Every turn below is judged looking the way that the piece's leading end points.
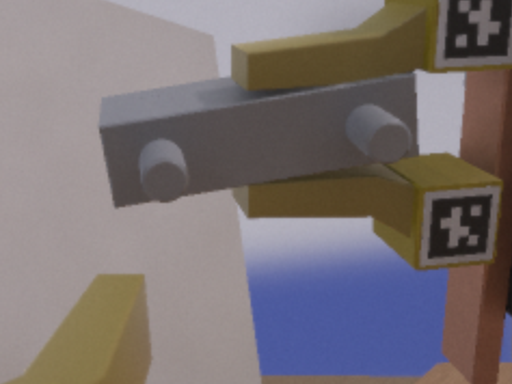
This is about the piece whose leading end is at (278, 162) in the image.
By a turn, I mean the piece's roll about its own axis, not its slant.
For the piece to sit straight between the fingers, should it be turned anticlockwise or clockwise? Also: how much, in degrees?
7 deg anticlockwise
